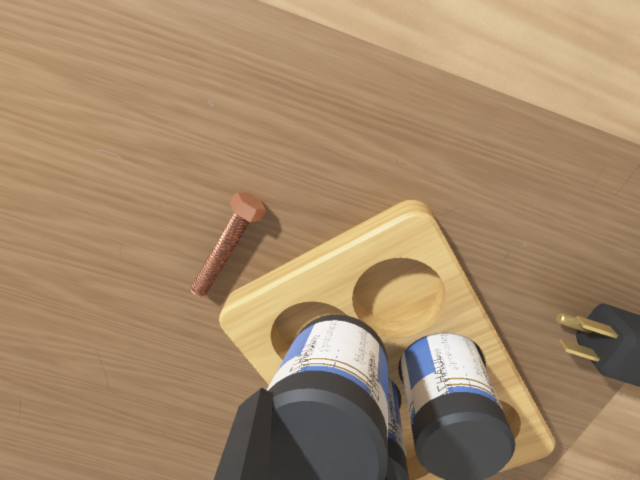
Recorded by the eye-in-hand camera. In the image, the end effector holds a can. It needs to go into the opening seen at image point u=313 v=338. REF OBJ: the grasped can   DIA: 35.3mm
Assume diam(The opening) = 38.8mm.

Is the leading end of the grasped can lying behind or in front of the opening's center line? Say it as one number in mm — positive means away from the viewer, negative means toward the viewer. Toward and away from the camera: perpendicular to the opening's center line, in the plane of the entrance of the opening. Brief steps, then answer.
Leading end at [339, 358], opening at [313, 338]
Gap along the axis ≈ 29.9 mm
Pushed straight in, it lands at [340, 312]
Its miss has a component of 28.2 px toward the viewer
Scale that way ≈ 1.89 px/mm
Offset = 28.2 / 1.89 = 14.9 mm
Final answer: -14.9

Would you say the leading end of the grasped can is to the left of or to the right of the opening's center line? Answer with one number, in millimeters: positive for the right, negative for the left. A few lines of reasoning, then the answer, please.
Leading end at [339, 358], opening at [313, 338]
Gap along the axis ≈ 29.9 mm
Pushed straight in, it lands at [340, 312]
Its miss has a component of 24.5 px to the right
Scale that way ≈ 2.29 px/mm
Offset = 24.5 / 2.29 = 10.7 mm
Final answer: 10.7

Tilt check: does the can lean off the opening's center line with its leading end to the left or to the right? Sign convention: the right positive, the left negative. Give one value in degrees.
6

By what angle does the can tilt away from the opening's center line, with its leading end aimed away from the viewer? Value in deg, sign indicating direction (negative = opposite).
15
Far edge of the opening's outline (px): [311, 372]
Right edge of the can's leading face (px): [382, 364]
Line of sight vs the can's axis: 25 deg
